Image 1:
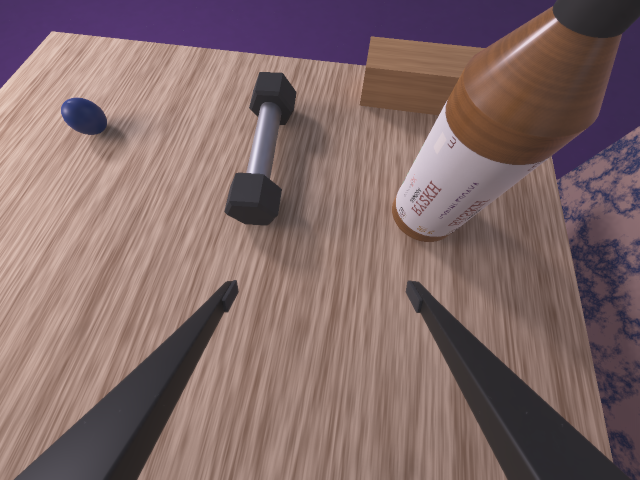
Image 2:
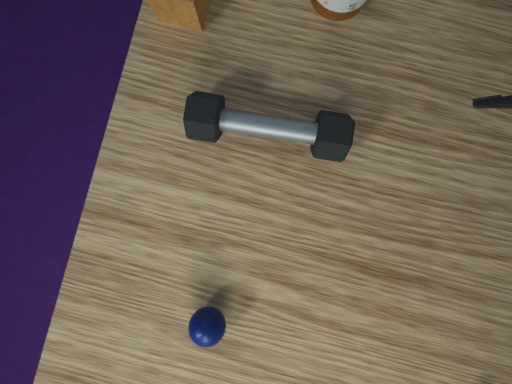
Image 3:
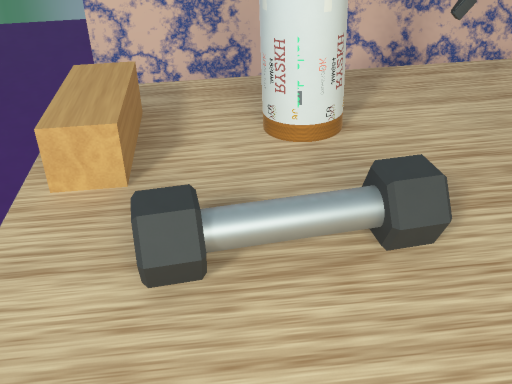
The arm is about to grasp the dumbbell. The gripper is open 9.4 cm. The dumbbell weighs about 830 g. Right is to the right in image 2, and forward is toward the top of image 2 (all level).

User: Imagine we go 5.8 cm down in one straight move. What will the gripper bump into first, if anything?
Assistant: Nothing
